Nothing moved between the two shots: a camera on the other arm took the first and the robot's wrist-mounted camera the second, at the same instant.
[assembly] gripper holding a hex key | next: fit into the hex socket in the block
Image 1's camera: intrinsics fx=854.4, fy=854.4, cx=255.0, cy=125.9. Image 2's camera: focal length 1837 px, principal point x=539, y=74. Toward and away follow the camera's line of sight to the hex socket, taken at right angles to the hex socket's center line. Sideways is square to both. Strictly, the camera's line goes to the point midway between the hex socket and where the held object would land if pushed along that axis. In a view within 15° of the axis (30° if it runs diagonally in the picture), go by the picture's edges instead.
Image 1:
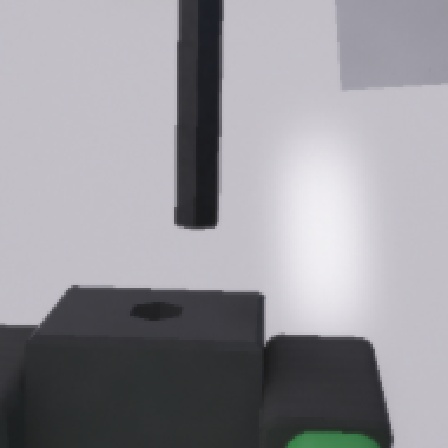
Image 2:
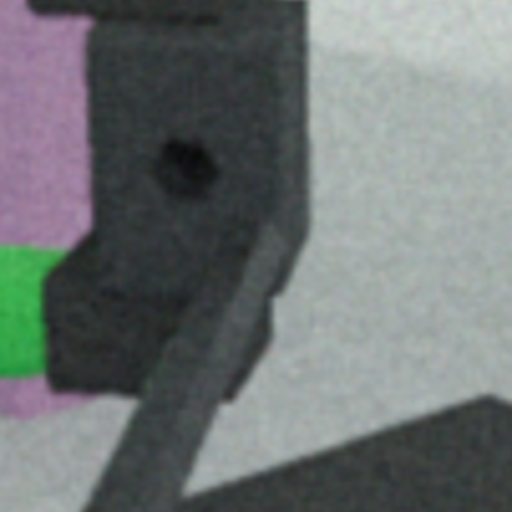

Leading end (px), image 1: x=197, y=225
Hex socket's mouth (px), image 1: x=156, y=310
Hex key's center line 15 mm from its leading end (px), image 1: x=199, y=79
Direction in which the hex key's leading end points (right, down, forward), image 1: [-0.02, 0.99, 0.12]
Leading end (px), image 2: x=253, y=244
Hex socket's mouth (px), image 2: x=184, y=171
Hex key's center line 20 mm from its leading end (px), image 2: x=202, y=353
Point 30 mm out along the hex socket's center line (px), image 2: x=81, y=321
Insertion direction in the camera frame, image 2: [0.03, -0.26, 0.97]
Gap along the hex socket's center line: 6.9 mm
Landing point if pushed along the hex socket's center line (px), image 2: x=269, y=213
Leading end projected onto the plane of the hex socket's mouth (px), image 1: x=196, y=290

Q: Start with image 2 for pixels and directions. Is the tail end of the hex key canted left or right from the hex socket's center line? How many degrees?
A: 0.6° right
